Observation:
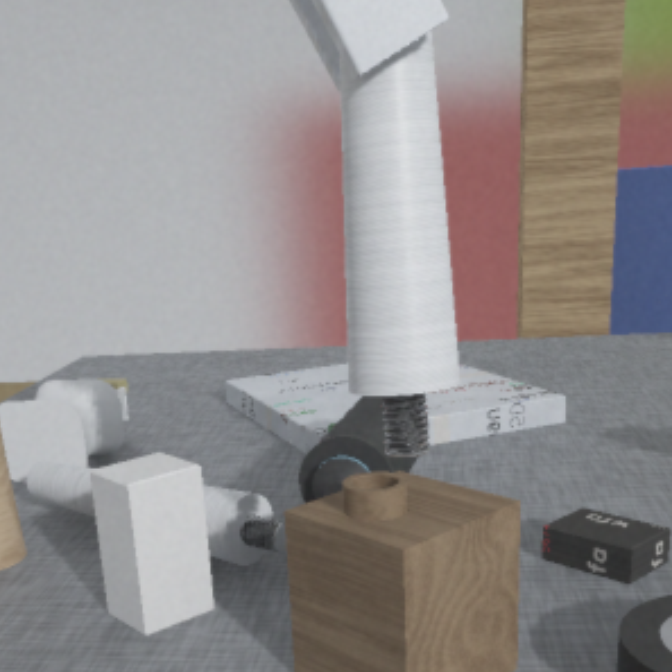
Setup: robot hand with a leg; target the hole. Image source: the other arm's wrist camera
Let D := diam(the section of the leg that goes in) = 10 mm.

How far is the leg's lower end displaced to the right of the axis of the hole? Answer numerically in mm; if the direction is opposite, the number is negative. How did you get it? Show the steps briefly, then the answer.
Bottom at [407, 452], hole at [374, 481]
Gap along the axis ≈ 8.7 mm
Pushed straight in, it lands at [408, 490]
Its miss has a component of 33.2 px right
Scale that way ≈ 4.52 px/mm
Offset = 33.2 / 4.52 = 7.3 mm
Answer: 7.3
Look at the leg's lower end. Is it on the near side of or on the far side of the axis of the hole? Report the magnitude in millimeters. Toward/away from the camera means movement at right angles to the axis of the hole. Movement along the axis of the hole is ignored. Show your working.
Bottom at [407, 452], hole at [374, 481]
Gap along the axis ≈ 8.7 mm
Pushed straight in, it lands at [408, 490]
Its miss has a component of 10.4 px to the near side
Scale that way ≈ 1.41 px/mm
Offset = 10.4 / 1.41 = 7.4 mm
Answer: near side, 7.4 mm
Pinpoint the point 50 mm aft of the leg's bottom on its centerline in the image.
[394, 213]
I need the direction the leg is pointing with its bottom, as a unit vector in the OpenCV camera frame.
[0.09, 0.97, 0.24]
